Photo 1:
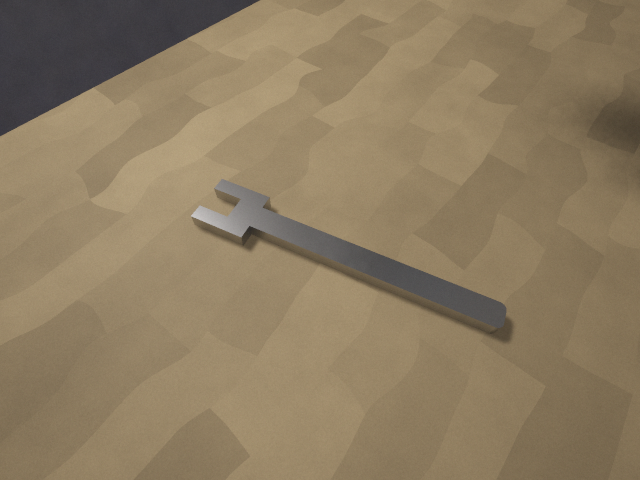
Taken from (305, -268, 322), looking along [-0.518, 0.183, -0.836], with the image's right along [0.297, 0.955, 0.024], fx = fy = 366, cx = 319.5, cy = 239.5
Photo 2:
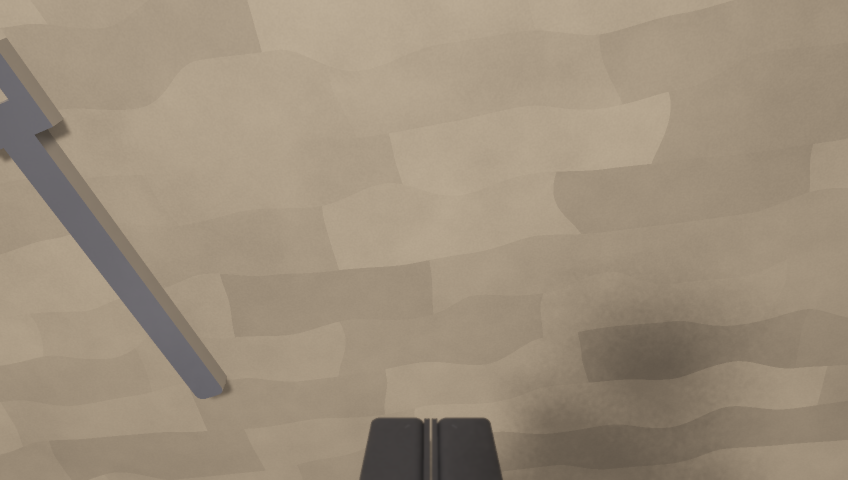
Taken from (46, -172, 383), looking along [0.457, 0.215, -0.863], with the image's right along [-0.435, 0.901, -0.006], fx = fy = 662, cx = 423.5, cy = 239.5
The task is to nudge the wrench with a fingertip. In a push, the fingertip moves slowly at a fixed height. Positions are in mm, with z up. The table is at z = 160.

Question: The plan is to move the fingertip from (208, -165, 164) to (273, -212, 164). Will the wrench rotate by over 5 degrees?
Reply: Yes.
